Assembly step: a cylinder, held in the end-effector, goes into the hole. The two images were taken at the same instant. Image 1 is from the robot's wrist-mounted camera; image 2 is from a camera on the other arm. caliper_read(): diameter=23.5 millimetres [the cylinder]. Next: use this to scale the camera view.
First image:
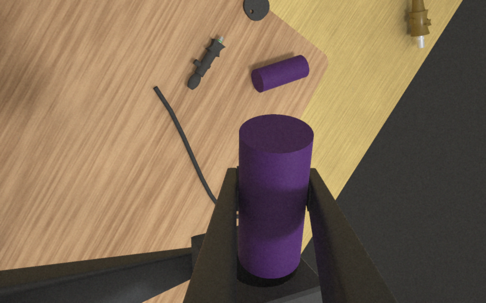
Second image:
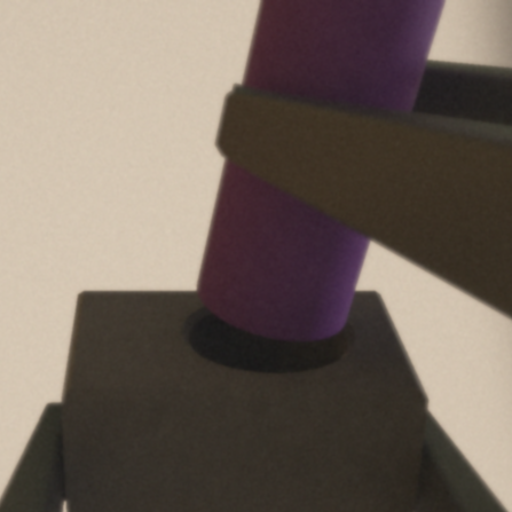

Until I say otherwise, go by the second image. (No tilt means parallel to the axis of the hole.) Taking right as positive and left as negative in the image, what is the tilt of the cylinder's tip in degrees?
-11°

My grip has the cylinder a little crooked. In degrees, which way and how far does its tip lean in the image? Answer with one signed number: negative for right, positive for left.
11°

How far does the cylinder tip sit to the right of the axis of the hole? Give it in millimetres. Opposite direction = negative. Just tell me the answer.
0.3

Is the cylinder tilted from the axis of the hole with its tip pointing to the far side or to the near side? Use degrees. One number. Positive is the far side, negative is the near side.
3

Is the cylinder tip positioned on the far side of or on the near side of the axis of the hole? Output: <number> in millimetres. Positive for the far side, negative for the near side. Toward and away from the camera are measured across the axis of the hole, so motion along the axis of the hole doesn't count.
2.5

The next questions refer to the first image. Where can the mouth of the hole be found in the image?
[262, 264]

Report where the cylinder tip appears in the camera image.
[269, 254]

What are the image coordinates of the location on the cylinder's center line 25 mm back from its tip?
[272, 203]

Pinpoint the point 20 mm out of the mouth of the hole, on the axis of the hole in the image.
[263, 219]

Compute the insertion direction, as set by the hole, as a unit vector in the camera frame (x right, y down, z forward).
[-0.01, 0.92, 0.39]

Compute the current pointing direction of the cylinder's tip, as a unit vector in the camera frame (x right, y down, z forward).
[-0.01, 0.83, 0.56]

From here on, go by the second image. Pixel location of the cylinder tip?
[271, 300]

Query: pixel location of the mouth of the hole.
[267, 332]

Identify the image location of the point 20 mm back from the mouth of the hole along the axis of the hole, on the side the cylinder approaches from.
[274, 208]

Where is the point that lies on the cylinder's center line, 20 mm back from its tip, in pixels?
[303, 180]

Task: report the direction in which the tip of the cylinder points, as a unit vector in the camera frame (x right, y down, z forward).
[-0.18, 0.84, 0.51]

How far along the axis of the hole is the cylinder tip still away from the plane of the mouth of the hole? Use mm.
4.3 mm

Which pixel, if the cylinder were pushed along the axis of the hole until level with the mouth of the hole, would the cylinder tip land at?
[269, 325]

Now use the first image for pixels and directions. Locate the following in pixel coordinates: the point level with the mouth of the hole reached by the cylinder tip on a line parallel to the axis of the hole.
[268, 263]

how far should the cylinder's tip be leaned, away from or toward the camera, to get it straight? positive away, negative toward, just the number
-11°

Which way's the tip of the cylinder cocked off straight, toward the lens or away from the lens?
Away
